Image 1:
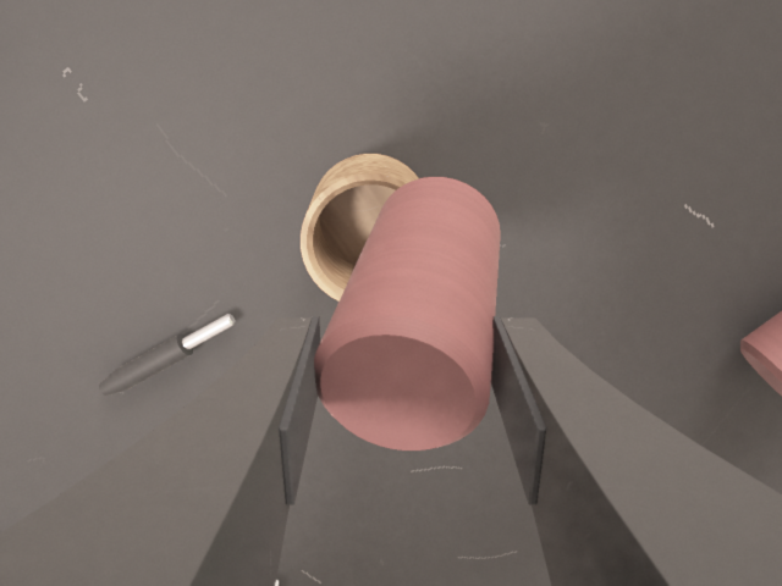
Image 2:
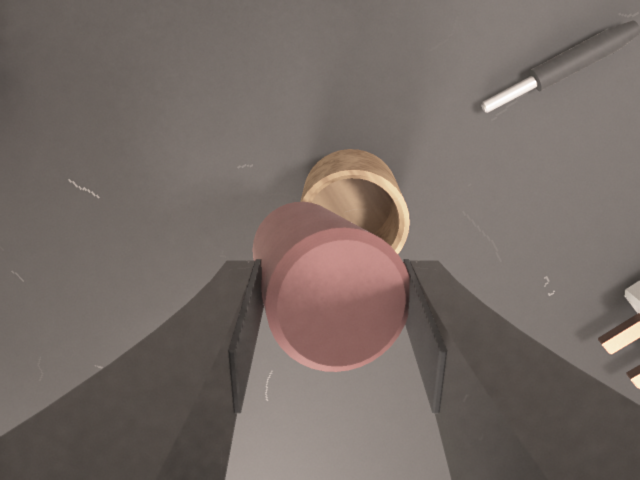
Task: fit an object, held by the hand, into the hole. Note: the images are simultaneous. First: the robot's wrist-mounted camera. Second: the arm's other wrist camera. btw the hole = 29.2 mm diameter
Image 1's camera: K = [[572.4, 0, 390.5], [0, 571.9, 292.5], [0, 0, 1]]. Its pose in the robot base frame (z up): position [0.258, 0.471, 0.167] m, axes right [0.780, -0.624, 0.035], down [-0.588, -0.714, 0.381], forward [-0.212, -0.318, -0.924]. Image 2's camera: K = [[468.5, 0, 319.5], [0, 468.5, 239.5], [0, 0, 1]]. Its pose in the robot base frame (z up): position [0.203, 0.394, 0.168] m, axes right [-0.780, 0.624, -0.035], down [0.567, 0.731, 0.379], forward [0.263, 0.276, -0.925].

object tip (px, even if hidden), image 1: [438, 230]
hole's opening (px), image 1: [371, 244]
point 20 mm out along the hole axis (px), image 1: [371, 272]
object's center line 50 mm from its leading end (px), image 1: [402, 373]
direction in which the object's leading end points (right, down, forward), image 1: [0.19, -0.56, 0.81]
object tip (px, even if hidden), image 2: [300, 248]
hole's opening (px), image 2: [352, 225]
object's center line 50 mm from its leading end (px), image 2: [336, 296]
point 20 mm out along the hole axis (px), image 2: [354, 250]
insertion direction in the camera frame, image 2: [0.04, -0.38, 0.92]
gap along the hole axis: 6.7 mm
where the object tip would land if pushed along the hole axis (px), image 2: [301, 240]
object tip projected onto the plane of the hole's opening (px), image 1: [435, 223]
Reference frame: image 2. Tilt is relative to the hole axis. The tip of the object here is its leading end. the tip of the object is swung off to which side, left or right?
left
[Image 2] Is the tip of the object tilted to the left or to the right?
The tip is tilted to the left.
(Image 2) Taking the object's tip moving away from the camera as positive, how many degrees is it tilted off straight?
13°
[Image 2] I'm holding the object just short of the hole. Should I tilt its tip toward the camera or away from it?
Toward the camera.
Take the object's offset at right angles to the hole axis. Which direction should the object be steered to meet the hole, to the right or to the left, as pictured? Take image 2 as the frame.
It should be steered to the right.
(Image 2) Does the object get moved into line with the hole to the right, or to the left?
right
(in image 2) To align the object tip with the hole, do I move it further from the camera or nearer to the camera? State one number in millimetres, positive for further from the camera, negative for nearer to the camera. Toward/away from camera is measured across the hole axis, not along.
-6.0
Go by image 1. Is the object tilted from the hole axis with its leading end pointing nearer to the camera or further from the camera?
nearer
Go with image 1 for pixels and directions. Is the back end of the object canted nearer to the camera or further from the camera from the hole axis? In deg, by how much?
further, 10 degrees
